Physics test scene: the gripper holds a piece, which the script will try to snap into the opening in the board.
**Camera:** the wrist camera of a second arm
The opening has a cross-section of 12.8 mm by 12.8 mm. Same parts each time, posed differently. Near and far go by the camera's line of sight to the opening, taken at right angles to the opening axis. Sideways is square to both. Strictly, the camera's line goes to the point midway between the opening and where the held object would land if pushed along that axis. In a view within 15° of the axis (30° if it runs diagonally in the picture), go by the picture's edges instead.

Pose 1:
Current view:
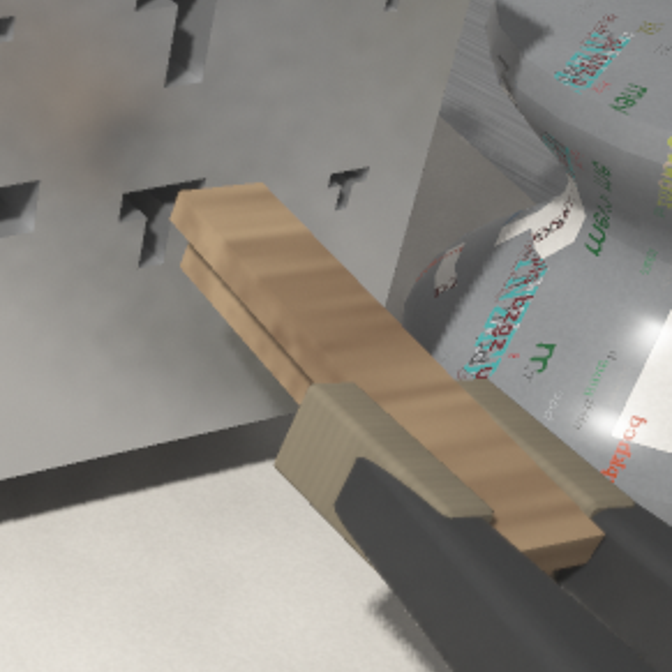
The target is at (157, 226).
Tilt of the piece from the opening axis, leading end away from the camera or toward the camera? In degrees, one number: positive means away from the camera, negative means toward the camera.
-4.7
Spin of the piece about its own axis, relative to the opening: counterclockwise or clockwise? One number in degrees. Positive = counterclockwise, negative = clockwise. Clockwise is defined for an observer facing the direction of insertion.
-5.2

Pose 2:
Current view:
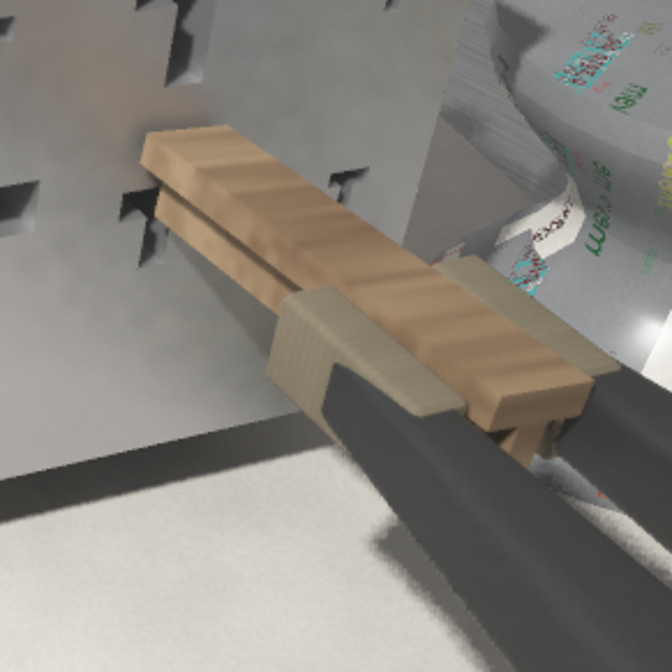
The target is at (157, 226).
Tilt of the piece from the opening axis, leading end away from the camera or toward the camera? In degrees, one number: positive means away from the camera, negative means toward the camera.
-0.3
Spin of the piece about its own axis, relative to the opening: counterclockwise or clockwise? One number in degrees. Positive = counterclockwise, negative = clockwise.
-5.8

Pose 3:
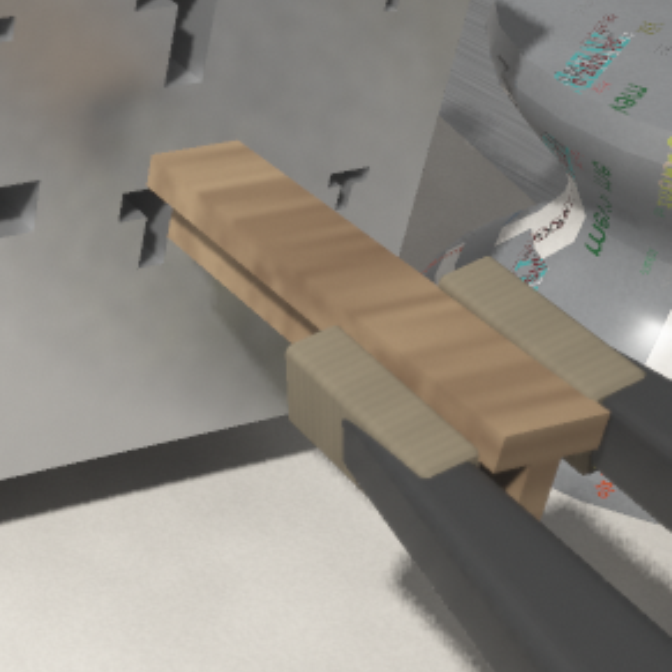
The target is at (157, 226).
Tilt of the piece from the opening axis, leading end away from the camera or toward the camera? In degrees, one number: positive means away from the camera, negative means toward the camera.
1.6
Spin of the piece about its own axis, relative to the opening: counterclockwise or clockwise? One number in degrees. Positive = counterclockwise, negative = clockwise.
-0.7

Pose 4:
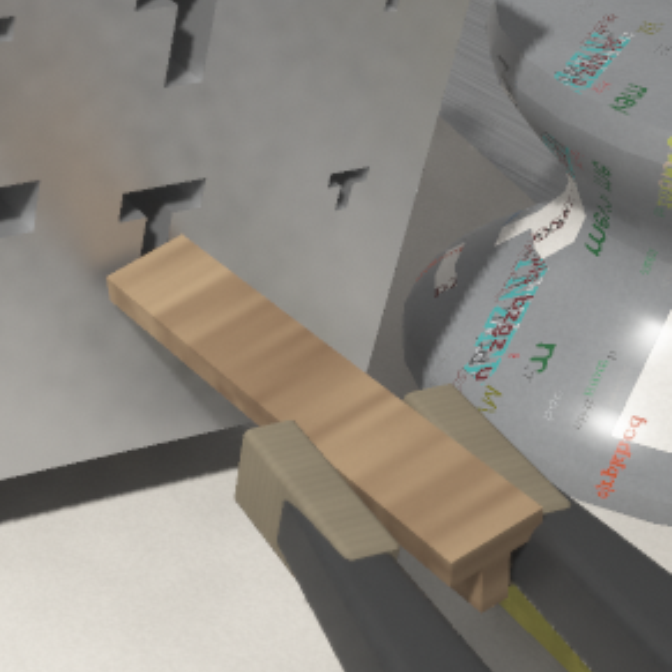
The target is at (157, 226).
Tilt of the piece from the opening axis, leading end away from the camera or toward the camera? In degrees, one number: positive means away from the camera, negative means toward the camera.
-3.5
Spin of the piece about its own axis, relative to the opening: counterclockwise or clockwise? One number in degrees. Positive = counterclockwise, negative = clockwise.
17.7

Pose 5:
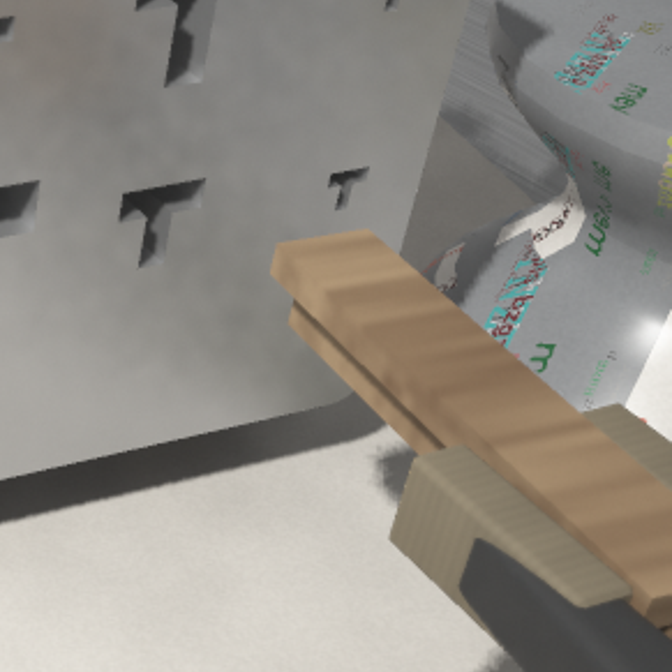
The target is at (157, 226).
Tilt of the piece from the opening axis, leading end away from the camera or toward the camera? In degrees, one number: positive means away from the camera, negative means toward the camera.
1.9
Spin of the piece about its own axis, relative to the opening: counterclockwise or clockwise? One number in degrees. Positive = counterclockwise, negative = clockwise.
-0.3

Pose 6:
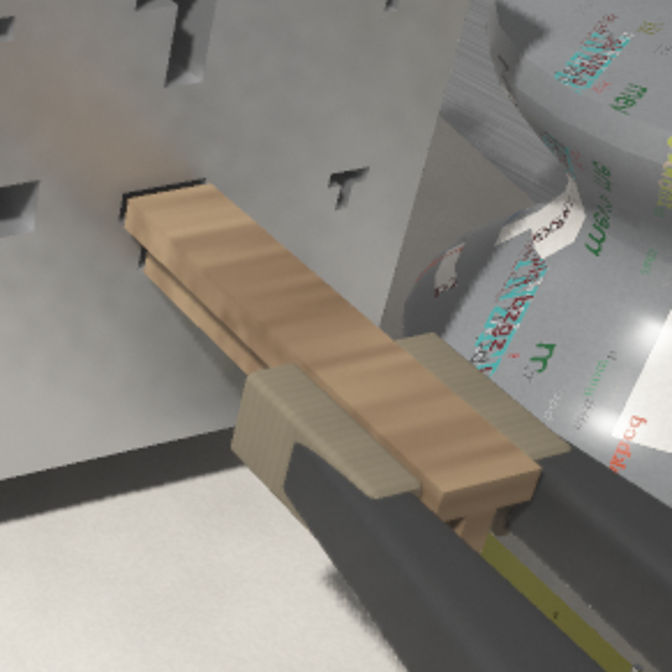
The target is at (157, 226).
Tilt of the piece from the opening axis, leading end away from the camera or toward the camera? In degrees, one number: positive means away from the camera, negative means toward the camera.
0.0
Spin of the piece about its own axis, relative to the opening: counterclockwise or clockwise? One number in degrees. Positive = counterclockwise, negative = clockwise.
0.0

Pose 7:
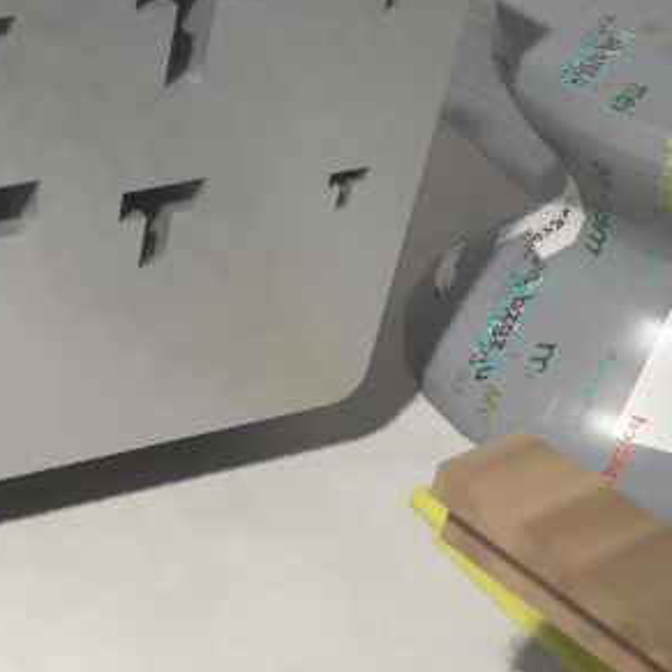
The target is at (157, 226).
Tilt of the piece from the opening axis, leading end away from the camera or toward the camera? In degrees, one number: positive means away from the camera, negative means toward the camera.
-7.4
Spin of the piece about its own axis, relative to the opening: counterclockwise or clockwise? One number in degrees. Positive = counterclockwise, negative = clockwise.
0.7

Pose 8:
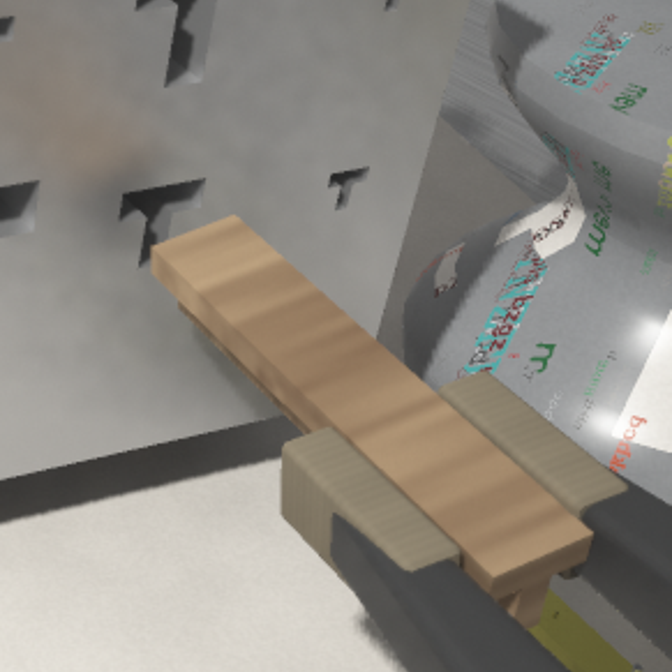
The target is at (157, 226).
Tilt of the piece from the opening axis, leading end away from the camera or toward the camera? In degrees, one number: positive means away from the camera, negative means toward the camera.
-3.7
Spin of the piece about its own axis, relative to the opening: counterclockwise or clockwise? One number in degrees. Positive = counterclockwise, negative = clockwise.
10.4
